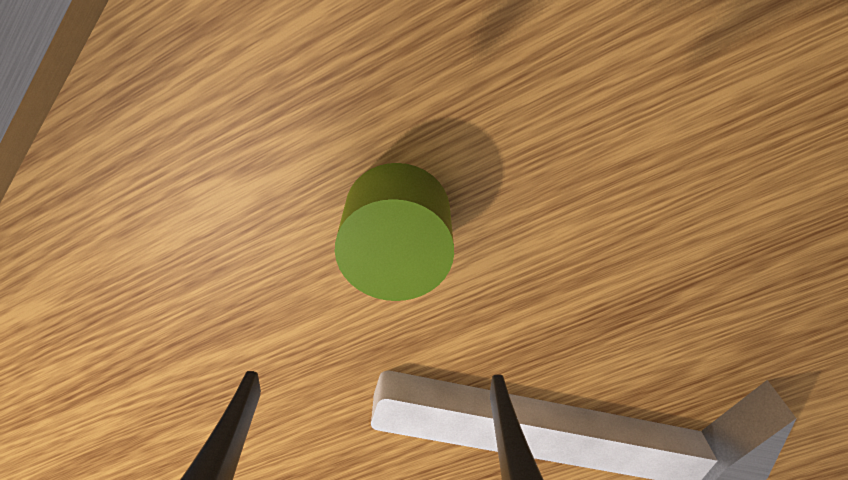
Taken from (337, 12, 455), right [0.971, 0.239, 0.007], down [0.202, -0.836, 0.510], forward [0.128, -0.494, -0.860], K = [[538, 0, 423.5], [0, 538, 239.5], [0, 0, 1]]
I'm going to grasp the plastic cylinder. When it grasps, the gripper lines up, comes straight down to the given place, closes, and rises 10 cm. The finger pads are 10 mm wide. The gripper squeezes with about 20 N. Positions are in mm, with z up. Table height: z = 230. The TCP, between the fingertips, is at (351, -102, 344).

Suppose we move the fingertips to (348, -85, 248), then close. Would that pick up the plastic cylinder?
No

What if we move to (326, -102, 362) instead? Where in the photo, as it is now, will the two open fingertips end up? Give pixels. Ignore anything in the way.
(136, 418) and (401, 422)

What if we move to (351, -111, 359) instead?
(241, 450) and (486, 453)

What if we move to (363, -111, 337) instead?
(303, 392) and (516, 395)

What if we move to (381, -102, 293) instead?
(374, 294) and (550, 297)

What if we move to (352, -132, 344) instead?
(252, 451) and (463, 453)

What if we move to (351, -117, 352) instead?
(246, 442) and (477, 445)

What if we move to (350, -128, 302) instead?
(279, 347) and (454, 350)
